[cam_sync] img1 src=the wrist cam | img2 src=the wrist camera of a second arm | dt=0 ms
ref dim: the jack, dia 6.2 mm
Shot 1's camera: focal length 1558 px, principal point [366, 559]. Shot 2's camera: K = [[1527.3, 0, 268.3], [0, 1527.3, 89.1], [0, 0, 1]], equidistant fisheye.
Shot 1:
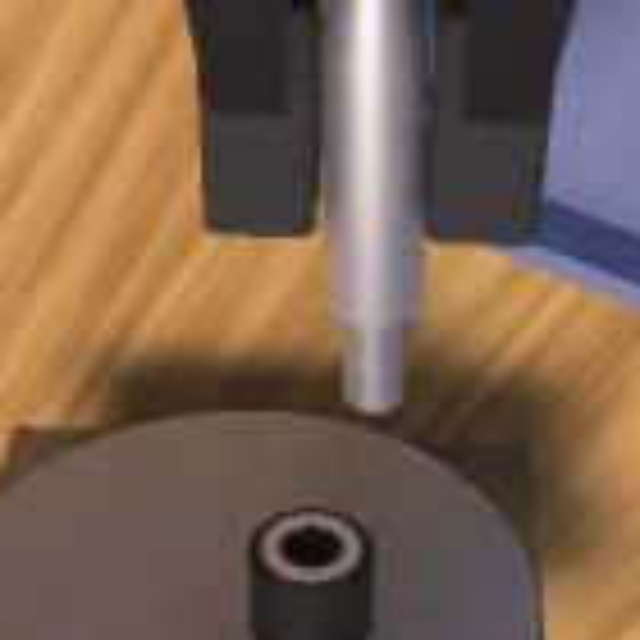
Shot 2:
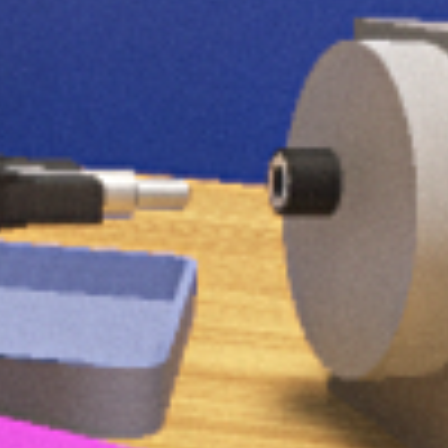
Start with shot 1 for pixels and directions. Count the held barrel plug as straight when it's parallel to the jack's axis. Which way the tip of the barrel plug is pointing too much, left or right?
It points too much to the right.

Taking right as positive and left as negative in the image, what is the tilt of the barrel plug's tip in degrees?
2°

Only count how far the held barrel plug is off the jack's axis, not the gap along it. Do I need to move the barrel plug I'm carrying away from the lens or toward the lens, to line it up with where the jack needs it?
I need to move it toward the lens.

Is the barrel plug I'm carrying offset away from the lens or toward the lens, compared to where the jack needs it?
It's offset away from the lens.

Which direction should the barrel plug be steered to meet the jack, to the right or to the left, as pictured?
It should be steered to the left.

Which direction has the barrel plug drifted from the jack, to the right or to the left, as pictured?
It has drifted to the right.

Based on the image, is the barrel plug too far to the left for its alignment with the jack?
No
